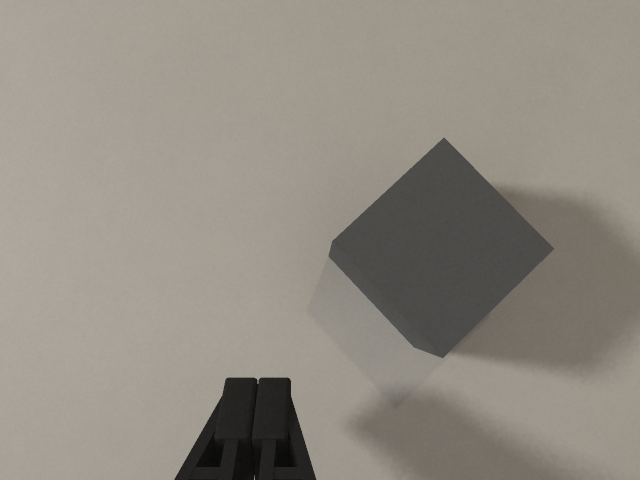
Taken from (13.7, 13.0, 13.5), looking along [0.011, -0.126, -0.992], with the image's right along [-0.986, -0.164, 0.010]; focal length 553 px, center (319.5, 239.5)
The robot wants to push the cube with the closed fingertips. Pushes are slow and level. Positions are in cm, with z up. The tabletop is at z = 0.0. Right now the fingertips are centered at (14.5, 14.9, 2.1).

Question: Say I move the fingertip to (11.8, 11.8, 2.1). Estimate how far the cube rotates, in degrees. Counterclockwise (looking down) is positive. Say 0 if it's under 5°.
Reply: 0
